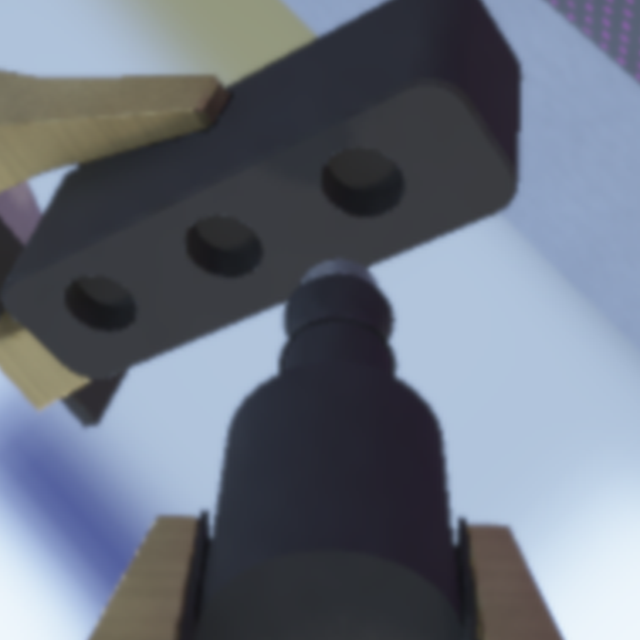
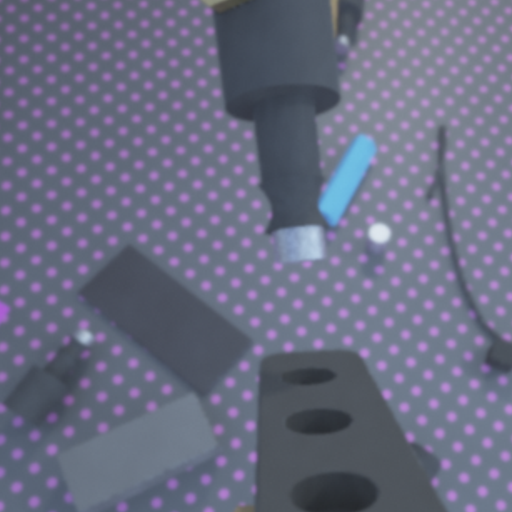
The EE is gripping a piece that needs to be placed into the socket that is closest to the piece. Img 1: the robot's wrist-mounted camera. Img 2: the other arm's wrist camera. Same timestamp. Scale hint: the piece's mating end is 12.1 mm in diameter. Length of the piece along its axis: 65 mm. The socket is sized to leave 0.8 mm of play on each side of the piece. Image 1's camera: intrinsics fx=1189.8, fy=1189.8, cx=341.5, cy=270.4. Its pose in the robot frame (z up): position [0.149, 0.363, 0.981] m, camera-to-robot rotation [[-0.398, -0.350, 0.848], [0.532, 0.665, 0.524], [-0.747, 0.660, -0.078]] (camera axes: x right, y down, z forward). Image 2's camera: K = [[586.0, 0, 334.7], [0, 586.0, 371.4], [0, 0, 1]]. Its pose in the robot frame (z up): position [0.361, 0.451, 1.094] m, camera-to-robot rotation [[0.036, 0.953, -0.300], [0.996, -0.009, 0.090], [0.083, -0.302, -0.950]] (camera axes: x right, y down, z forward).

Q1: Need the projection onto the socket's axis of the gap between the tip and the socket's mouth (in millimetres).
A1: 28
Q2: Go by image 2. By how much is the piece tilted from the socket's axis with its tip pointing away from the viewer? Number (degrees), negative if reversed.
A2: -10.4
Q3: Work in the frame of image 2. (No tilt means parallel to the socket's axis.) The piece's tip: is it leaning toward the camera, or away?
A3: toward
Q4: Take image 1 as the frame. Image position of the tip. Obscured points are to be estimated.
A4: (339, 293)
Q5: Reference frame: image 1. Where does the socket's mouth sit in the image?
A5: (362, 183)
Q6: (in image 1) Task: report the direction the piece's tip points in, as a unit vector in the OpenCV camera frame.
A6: [0.01, -0.52, 0.86]
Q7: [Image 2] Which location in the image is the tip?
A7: (301, 261)
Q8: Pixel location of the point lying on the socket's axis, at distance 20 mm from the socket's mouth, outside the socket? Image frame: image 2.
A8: (305, 296)
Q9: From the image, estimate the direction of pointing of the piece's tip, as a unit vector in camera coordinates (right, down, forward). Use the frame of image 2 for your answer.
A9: [0.11, 0.98, 0.14]
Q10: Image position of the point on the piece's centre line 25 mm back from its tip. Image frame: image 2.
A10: (288, 151)
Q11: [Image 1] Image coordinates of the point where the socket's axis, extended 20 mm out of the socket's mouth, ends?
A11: (346, 260)
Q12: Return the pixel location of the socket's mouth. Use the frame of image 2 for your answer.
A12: (308, 375)
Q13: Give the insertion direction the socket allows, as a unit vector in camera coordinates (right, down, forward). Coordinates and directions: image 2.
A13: [0.02, 0.95, 0.31]
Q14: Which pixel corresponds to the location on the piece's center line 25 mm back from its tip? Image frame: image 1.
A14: (336, 398)
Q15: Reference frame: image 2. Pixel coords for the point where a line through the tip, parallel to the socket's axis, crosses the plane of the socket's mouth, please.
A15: (306, 375)
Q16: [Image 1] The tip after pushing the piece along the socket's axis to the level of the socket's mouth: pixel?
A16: (362, 180)
